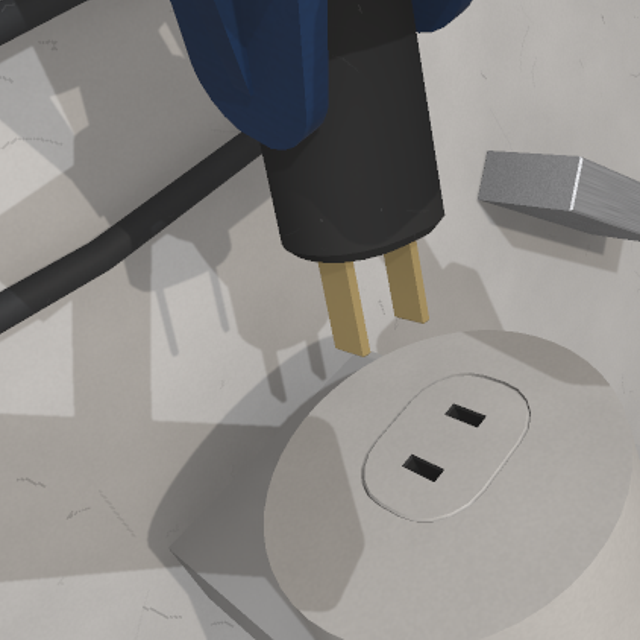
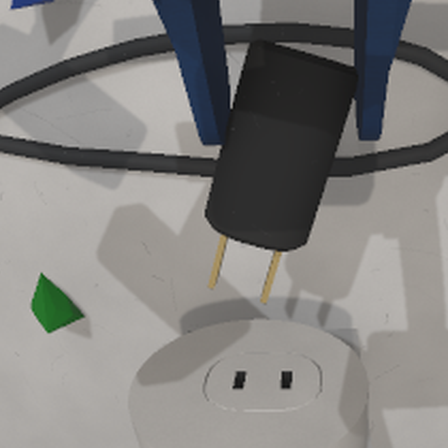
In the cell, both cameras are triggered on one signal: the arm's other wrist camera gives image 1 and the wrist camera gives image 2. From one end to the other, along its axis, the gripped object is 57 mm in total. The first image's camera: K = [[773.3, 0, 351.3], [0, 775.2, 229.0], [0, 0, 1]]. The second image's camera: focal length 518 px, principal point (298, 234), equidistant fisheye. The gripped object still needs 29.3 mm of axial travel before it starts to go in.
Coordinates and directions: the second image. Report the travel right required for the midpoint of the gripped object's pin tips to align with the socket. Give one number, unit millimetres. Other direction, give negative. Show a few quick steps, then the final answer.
Tip at (238, 290), socket at (263, 379)
Gap along the axis ≈ 29.3 mm
Pushed straight in, it lands at (249, 386)
Its miss has a component of 14.5 px left
Scale that way ≈ 3.73 px/mm
Offset = 14.5 / 3.73 = 3.9 mm
So: 3.9
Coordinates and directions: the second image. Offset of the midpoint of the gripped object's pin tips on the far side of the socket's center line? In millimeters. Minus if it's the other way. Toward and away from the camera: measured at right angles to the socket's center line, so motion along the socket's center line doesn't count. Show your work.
The second image: tip at (238, 290), socket at (263, 379)
The first image: tip at (383, 335), socket at (444, 440)
Let g be the gap along the axis, d the offset away from the second image's camera, and s the offset to the right in the second image
s ≈ -3.9 mm
In the second image it looks 21.6 mm out along the axis: 0.78 g + 0.62 d + 0.01 s = 21.6
In the first image it looks -1.5 mm across the axis (right is positive): -0.67 d + 0.74 s = -1.5
Solving: g = 29.4 mm, d = -2.1 mm
So: -2.1
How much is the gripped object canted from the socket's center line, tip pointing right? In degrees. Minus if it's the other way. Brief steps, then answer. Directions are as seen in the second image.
Tip at (238, 290)
50 mm back along its center line: (297, 83)
If it were straight, that would be at (219, 76)
The difference has a component of 77.4 px right
At about 4.81 px/mm, that's 77.4 / 4.81 = 16.1 mm
Its back end leans asin(16.1 / 50) = 19° that way, so its tip points left
So: -19
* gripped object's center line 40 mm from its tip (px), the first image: (335, 73)
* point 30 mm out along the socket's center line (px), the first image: (383, 313)
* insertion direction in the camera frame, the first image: [0.38, 0.80, 0.48]
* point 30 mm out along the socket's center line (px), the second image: (253, 282)
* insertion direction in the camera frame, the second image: [0.04, 0.92, 0.38]
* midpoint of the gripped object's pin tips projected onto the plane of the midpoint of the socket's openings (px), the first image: (444, 461)
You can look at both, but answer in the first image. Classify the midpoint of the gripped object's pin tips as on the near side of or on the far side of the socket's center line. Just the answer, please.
near side
